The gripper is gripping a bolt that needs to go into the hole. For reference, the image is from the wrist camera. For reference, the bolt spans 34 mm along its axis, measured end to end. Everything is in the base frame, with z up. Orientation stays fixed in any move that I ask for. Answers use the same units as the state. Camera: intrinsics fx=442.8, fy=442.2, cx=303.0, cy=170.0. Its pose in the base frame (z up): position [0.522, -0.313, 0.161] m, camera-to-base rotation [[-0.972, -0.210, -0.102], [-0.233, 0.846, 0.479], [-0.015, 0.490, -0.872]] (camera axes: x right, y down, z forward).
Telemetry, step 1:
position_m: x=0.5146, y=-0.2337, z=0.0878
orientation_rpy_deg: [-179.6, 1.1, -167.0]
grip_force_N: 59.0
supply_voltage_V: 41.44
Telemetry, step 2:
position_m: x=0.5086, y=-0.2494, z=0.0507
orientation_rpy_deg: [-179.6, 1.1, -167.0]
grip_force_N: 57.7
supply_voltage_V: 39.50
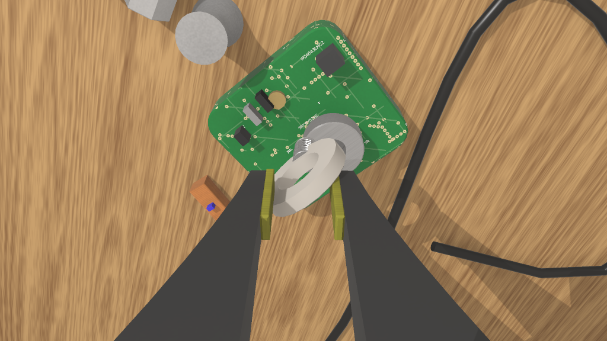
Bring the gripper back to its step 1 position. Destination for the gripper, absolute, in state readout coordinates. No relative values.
x=0.5146, y=-0.2337, z=0.0878

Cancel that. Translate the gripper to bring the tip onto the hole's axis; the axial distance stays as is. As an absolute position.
x=0.4983, y=-0.2467, z=0.0507
